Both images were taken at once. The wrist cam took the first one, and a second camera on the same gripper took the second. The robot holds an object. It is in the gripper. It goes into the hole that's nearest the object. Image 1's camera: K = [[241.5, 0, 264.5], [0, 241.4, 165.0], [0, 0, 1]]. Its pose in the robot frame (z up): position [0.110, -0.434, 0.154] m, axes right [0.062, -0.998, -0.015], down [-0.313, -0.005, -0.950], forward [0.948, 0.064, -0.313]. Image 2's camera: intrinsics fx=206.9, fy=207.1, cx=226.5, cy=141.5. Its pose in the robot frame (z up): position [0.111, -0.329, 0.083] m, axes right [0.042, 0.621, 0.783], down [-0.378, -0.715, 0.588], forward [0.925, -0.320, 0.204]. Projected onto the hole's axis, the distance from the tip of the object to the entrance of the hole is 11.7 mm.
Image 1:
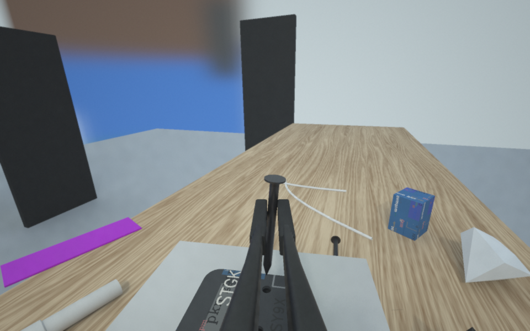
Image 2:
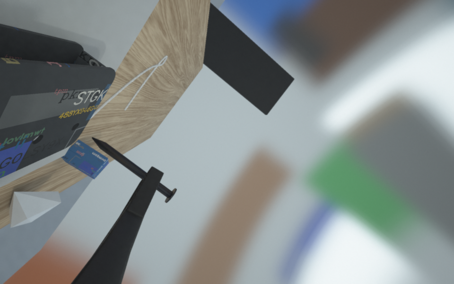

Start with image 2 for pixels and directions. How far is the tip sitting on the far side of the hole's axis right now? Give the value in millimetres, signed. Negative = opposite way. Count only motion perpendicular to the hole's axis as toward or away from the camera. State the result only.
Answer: 0.0

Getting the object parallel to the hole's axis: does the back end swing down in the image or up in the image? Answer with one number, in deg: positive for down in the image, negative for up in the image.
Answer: -3

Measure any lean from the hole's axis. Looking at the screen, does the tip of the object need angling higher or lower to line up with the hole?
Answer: Lower

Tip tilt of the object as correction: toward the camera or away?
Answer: As correction, the tip should be tilted 4° away from the camera.
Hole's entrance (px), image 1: [266, 289]
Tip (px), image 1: [266, 274]
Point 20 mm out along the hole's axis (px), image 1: [266, 264]
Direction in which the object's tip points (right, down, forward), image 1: [-0.07, 0.95, 0.31]
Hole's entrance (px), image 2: [75, 126]
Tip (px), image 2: [92, 137]
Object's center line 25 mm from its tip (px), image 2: [124, 161]
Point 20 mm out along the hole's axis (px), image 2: [103, 144]
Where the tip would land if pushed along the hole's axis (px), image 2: [75, 126]
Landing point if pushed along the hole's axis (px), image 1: [266, 289]
